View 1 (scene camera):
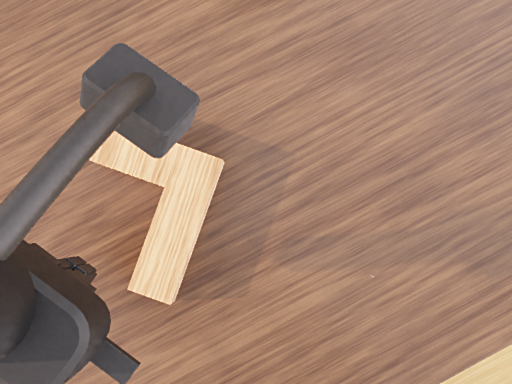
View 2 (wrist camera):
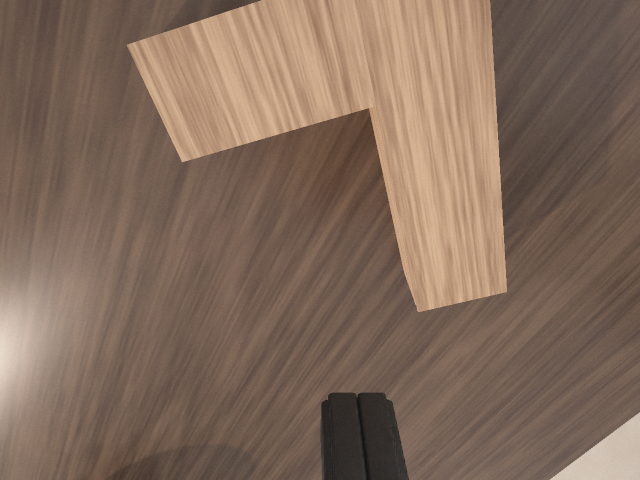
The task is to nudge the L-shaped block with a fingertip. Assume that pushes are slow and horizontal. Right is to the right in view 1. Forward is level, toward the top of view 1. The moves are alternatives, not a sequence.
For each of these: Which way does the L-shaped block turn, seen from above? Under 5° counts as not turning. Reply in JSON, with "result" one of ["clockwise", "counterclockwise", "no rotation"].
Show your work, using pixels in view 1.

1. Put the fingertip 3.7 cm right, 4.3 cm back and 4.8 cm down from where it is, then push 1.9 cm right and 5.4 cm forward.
Center of mass: (163, 199)
Path: (155, 335) to (185, 251)
Looking along the push, its line passes 2.5 cm right of the center of mass.
Pushing on the right turns it counterclockwise.
Answer: {"result": "counterclockwise"}

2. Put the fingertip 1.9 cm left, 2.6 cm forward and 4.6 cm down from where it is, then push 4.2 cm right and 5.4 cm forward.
Center of mass: (163, 199)
Path: (69, 229) to (134, 146)
Looking along the push, its line passes 3.7 cm left of the center of mass.
Pushing on the left turns it clockwise.
Answer: {"result": "clockwise"}

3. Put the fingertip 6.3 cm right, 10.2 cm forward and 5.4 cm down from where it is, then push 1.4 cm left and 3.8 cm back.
Center of mass: (163, 199)
Path: (196, 114) to (175, 171)
The line of the push goes through the center of mass.
That leaves almost no lever to turn it.
Answer: {"result": "no rotation"}

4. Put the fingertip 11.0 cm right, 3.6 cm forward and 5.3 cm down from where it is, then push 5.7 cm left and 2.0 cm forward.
Center of mass: (163, 199)
Path: (266, 213) to (180, 183)
Looking along the push, its line passes 1.4 cm right of the center of mass.
Pushing on the right turns it counterclockwise.
Answer: {"result": "counterclockwise"}

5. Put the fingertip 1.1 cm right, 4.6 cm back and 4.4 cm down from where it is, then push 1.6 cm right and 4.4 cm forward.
Center of mass: (163, 199)
Path: (112, 340) to (137, 271)
Looking along the push, its line passes 0.1 cm right of the center of mass.
That leaves almost no lever to turn it.
Answer: {"result": "no rotation"}
